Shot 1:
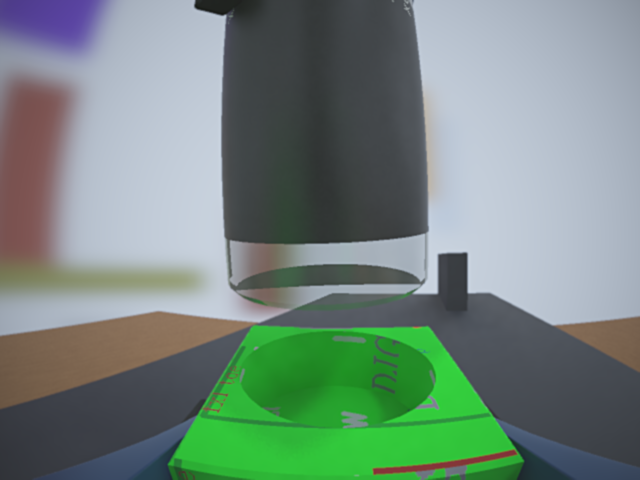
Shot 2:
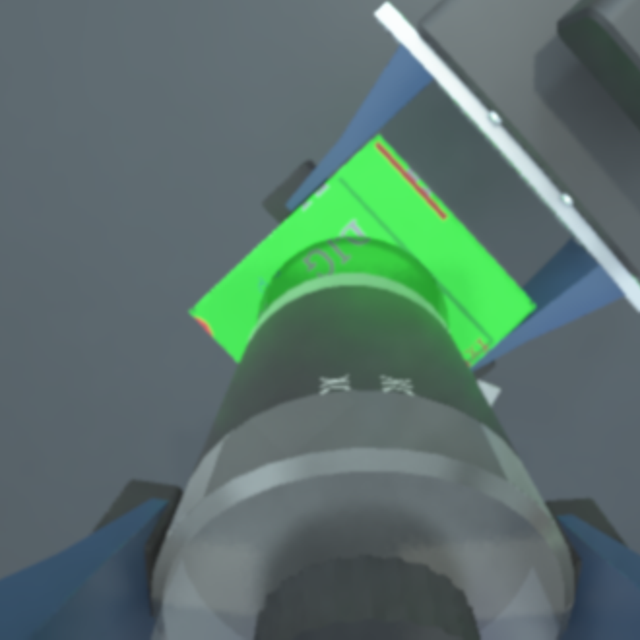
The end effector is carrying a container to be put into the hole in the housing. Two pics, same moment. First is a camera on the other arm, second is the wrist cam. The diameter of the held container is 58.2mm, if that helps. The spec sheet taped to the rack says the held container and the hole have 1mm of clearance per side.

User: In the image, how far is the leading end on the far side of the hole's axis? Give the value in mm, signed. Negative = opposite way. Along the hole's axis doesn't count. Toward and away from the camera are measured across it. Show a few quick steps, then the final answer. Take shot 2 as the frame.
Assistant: Shot 2: leading end at [350, 375], hole at [352, 331]
Shot 1: leading end at [328, 281], hole at [337, 367]
Let g be the gap along the axis, d the offset away from shot 2's camera, and s the offset to the right in shot 2
s ≈ -0.4 mm
In shot 2 it looks 12.1 mm out along the axis: 0.27 g + 0.96 d = 12.1
In shot 1 it looks 25.3 mm out along the axis: 0.88 g + 0.33 d - 0.35 s = 25.3
Solving: g = 26.7 mm, d = 5.1 mm
Answer: 5.1

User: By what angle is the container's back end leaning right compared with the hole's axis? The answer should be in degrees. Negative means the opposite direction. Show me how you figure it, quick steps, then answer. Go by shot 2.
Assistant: Leading end at [350, 375]
50 mm back along its center line: [355, 465]
If it were straight, that would be at [349, 458]
The difference has a component of 6.3 px right
At about 5.06 px/mm, that's 6.3 / 5.06 = 1.2 mm
Its back end leans asin(1.2 / 50) = 1° that way, so its leading end points left
Answer: 1

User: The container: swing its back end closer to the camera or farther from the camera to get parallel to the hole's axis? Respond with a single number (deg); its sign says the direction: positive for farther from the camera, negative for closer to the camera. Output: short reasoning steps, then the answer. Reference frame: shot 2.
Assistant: Leading end at [350, 375]
50 mm back along its center line: [355, 465]
If it were straight, that would be at [349, 458]
The difference has a component of 7.0 px farther from the camera
At about 4.35 px/mm, that's 7.0 / 4.35 = 1.6 mm
Its back end leans asin(1.6 / 50) = 2° that way, so its leading end points closer to the camera
Answer: -2
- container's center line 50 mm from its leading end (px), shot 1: [322, 111]
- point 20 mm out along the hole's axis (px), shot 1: [338, 307]
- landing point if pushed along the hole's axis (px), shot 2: [351, 346]
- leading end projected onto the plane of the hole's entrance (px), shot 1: [327, 361]
